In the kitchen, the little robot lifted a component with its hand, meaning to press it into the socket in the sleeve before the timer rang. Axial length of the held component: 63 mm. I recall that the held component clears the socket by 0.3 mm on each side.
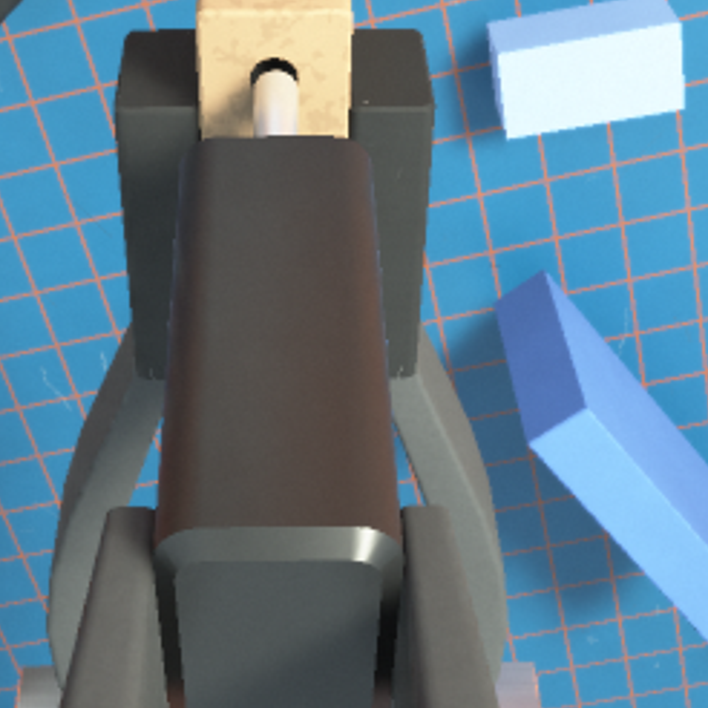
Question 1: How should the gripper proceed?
It's lined up and straight, so push it straight in.
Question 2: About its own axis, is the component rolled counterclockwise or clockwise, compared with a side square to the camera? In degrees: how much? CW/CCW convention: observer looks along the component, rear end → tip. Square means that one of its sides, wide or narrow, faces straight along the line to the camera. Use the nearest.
0°
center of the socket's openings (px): (274, 152)
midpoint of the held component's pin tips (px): (276, 160)
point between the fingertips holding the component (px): (278, 557)
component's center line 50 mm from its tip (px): (278, 533)
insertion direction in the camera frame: [-0.01, -0.71, 0.70]
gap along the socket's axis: 0.0014 m
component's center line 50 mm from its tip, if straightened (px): (278, 533)
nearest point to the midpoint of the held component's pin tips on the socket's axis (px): (274, 160)
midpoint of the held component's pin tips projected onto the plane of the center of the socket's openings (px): (276, 152)
